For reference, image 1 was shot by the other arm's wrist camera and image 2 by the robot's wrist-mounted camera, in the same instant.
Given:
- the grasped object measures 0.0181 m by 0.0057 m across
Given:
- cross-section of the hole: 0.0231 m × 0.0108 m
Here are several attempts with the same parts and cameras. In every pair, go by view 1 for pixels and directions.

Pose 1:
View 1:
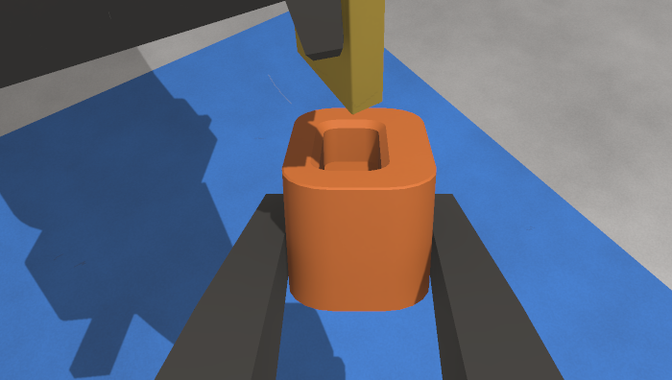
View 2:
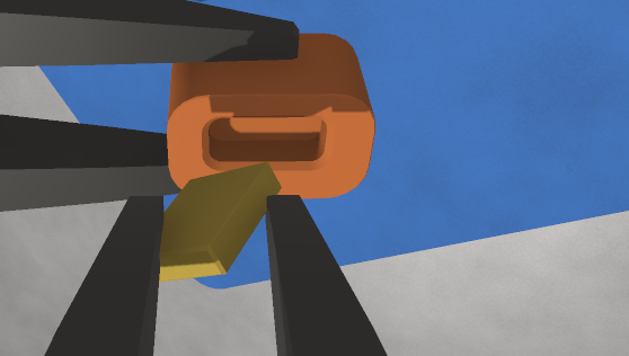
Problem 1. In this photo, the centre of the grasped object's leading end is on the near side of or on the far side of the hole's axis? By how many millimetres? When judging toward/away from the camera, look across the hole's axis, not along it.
6.7 mm to the near side
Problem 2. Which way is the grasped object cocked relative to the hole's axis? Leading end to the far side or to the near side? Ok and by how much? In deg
26° to the far side
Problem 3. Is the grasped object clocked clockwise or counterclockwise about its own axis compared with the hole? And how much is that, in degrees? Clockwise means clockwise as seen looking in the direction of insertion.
31° counterclockwise
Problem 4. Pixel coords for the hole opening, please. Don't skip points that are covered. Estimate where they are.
(350, 142)
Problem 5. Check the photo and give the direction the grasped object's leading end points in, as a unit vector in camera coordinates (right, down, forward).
[0.01, 0.59, 0.81]

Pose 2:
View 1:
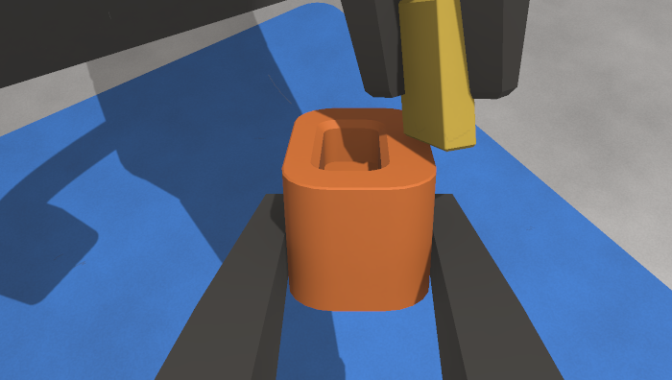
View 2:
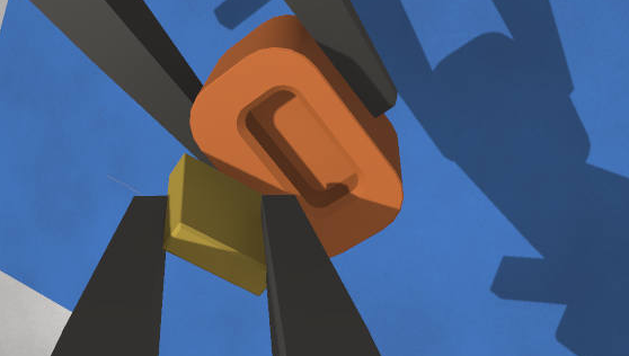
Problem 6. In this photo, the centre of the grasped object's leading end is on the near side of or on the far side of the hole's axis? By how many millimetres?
3.2 mm to the near side
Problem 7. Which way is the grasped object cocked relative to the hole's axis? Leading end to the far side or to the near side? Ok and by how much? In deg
9° to the near side
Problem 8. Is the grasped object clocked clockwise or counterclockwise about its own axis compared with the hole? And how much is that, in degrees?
19° counterclockwise
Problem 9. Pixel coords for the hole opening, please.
(350, 142)
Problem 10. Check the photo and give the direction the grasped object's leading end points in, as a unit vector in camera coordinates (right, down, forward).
[0.10, 0.94, 0.32]

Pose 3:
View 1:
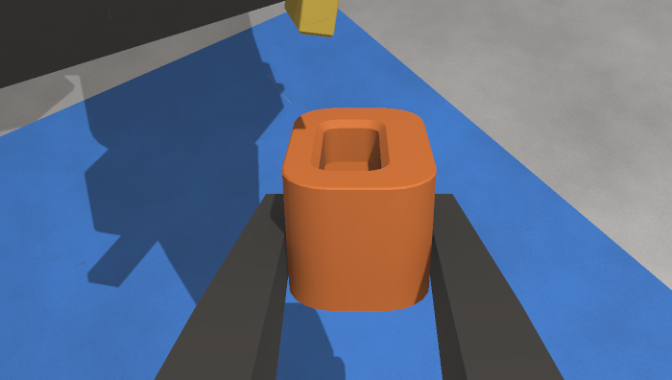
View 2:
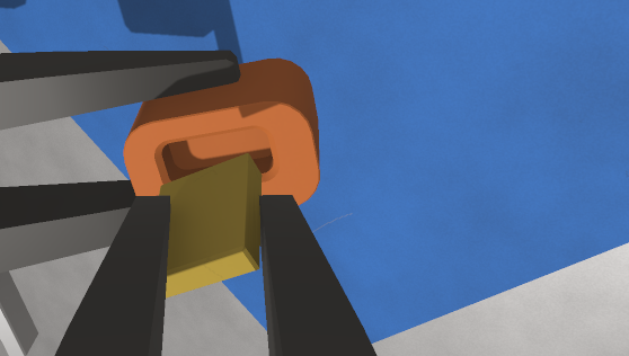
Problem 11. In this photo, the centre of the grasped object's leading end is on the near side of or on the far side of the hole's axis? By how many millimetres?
3.2 mm to the far side
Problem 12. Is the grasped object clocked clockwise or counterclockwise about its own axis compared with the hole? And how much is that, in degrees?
13° counterclockwise
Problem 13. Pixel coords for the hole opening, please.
(350, 142)
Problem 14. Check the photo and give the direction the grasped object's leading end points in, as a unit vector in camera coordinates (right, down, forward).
[-0.17, 0.87, 0.47]

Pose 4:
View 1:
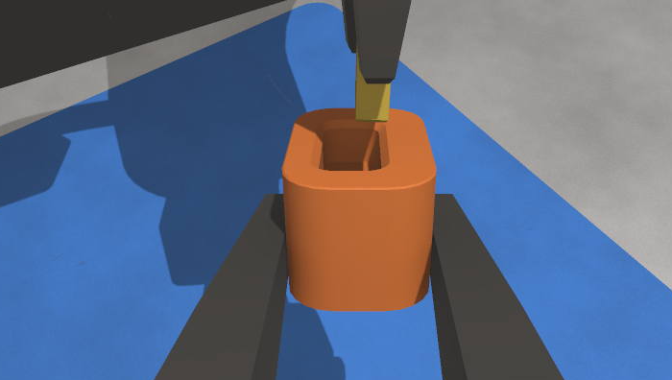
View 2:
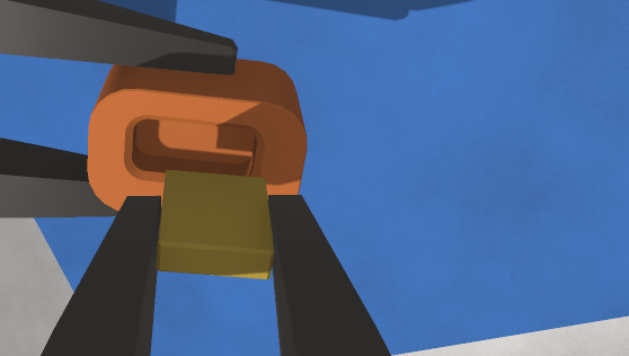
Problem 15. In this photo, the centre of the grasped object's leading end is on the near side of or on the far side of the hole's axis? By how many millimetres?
4.4 mm to the far side
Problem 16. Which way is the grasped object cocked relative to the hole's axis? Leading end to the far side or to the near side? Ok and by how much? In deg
1° to the near side
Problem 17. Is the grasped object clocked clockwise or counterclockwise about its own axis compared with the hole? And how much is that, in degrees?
0°
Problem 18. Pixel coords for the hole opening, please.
(350, 142)
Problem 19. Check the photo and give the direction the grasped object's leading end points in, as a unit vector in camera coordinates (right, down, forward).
[-0.03, 0.89, 0.45]

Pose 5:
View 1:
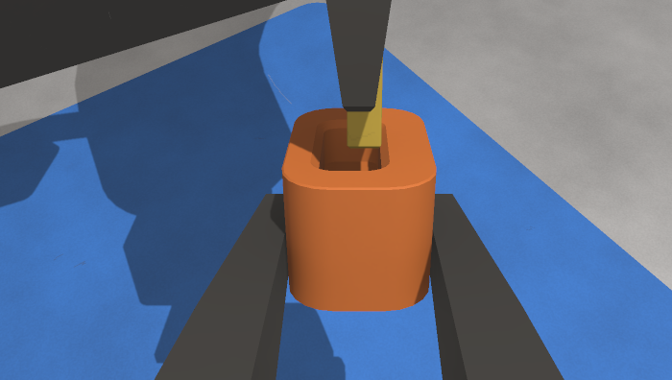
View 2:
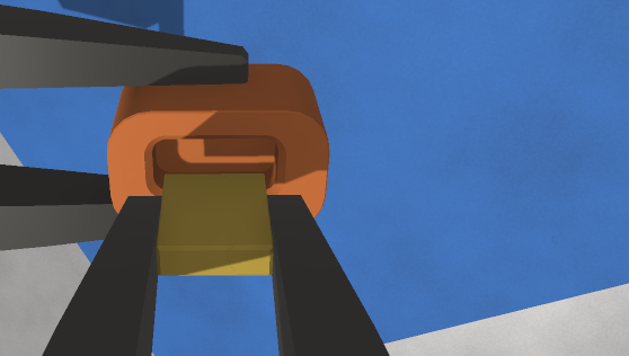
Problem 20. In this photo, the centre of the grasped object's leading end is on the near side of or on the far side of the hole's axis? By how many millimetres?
0.2 mm to the near side
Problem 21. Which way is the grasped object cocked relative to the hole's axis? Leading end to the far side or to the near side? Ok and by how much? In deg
0°
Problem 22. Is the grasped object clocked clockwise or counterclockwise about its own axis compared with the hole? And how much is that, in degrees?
0°
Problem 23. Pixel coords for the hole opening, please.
(350, 142)
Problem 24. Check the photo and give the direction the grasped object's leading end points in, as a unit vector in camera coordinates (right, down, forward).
[0.00, 0.88, 0.47]
